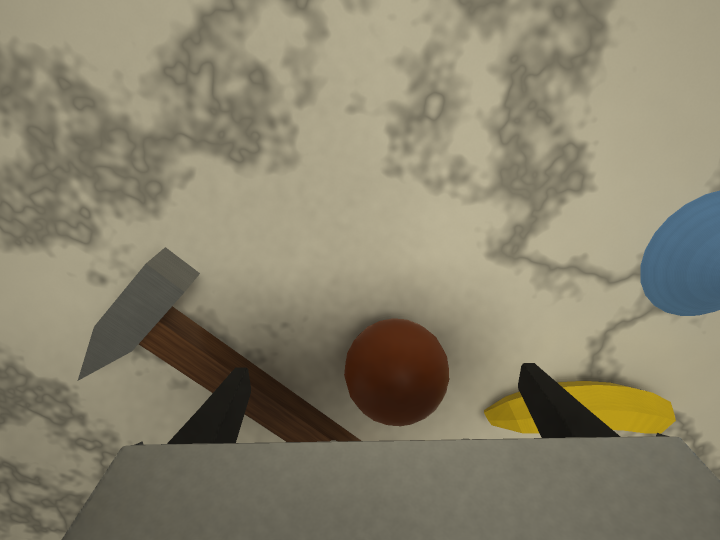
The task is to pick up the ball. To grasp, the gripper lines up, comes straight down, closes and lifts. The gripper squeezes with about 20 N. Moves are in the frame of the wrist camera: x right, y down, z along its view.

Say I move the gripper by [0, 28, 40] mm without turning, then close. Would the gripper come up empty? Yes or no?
Yes

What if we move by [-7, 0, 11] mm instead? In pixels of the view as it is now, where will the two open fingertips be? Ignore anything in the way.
[239, 372] and [492, 368]

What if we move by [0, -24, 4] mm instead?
[252, 318] and [516, 314]
